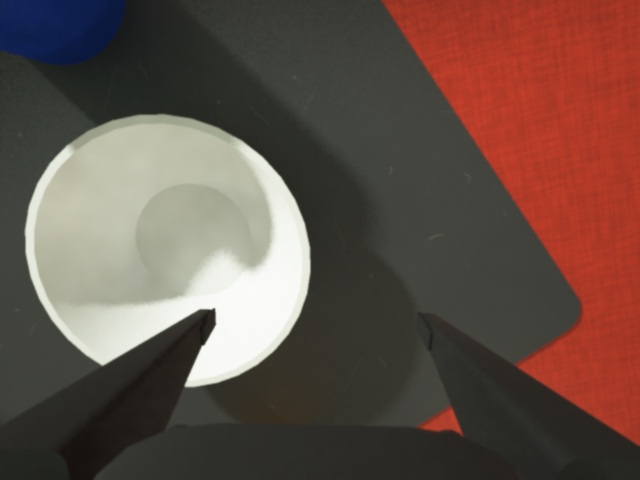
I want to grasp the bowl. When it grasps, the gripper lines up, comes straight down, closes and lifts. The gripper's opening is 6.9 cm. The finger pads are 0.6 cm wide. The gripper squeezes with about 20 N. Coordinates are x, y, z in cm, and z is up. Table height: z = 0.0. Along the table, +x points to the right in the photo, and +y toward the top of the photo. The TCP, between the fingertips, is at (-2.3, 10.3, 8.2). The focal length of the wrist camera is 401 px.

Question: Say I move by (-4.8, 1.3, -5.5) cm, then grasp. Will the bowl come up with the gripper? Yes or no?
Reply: No

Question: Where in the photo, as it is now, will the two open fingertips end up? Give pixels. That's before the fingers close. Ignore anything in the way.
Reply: (141, 239) and (288, 242)

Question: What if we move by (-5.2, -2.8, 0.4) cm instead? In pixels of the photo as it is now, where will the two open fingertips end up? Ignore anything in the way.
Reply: (69, 394) and (266, 398)

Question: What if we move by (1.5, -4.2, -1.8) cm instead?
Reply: (271, 392) and (438, 395)

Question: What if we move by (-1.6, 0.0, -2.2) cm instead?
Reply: (189, 292) and (362, 295)

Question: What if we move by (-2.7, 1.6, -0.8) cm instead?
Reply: (144, 263) and (338, 267)

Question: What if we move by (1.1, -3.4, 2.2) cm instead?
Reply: (240, 448) and (461, 452)

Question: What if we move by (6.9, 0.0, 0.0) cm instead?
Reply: (418, 317) and (617, 321)

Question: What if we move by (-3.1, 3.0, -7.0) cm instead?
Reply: (184, 199) and (324, 202)

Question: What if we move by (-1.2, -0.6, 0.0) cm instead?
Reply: (183, 333) and (381, 337)
